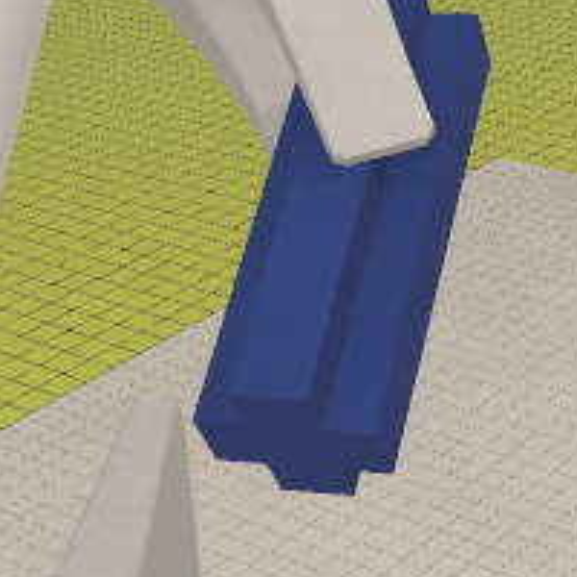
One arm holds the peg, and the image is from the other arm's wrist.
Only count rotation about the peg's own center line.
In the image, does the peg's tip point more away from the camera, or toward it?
Toward
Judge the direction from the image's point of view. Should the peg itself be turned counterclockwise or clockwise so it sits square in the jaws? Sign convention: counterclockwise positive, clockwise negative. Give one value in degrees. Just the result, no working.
-15
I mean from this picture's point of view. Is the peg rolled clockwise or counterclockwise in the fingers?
Counterclockwise
